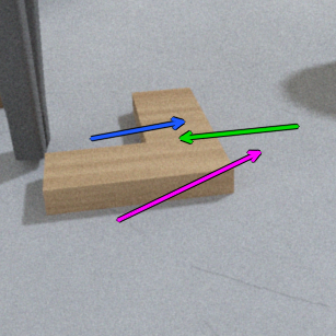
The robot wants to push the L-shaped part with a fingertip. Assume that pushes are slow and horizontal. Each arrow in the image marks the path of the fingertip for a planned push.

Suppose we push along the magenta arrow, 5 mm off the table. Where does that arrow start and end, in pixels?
From (118, 220) to (258, 152)

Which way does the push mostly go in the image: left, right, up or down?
right

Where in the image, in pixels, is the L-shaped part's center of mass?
(153, 148)

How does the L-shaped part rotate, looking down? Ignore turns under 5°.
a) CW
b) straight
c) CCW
c
